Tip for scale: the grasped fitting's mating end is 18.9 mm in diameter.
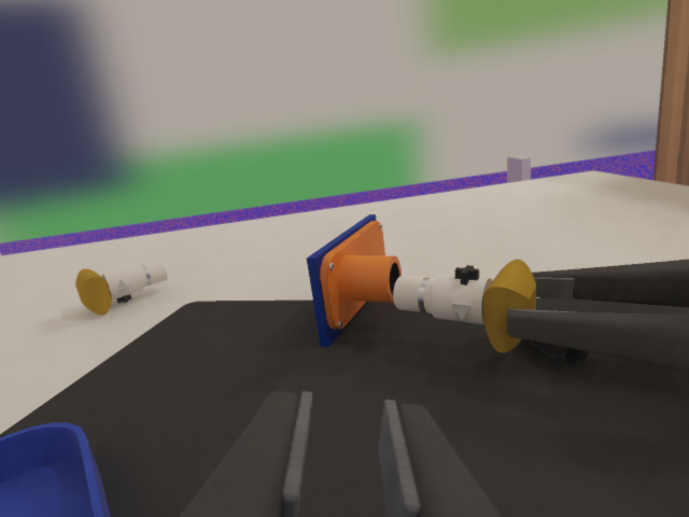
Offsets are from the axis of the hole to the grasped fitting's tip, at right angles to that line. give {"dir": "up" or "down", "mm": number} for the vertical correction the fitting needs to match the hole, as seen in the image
{"dir": "up", "mm": 7}
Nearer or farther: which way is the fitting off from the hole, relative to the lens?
Nearer
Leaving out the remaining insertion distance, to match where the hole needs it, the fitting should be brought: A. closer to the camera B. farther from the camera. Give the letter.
B
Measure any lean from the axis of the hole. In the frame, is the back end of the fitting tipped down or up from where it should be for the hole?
down
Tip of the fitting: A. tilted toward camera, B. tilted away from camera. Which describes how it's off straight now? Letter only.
B
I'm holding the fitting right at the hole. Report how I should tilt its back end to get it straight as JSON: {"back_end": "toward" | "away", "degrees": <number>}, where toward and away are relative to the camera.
{"back_end": "away", "degrees": 8}
